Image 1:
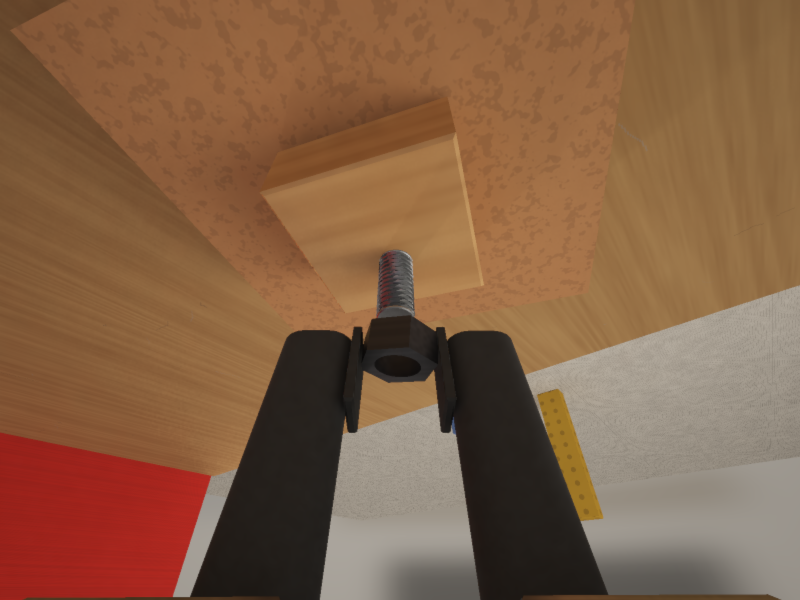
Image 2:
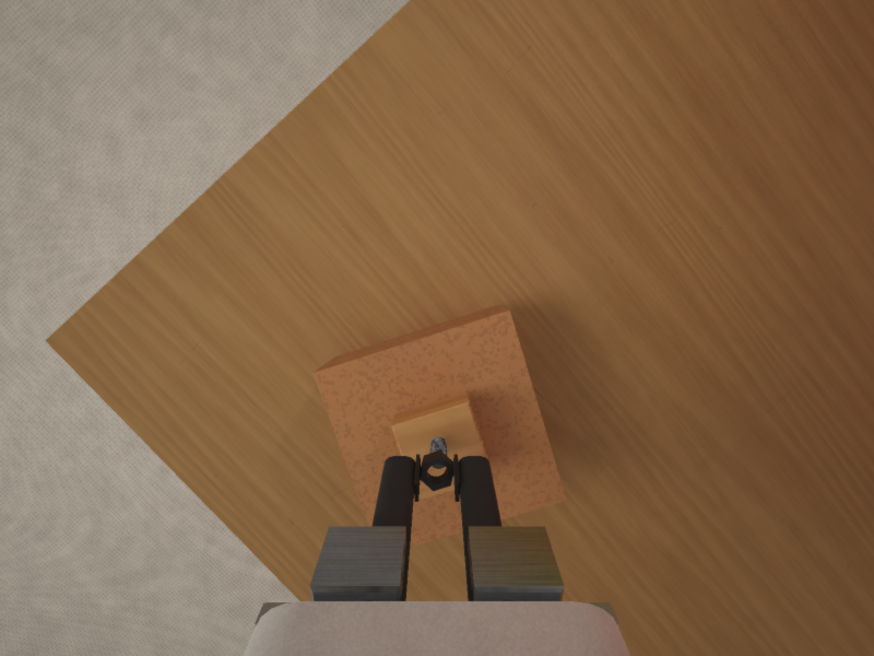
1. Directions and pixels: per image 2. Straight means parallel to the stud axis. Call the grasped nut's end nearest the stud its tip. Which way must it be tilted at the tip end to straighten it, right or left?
right
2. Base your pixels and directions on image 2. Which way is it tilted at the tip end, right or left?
left
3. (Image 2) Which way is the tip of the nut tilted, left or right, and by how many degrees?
Left, 4.8 degrees
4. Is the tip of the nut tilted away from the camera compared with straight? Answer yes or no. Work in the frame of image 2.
yes
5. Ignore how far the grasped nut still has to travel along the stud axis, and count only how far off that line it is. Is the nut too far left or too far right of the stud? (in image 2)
left
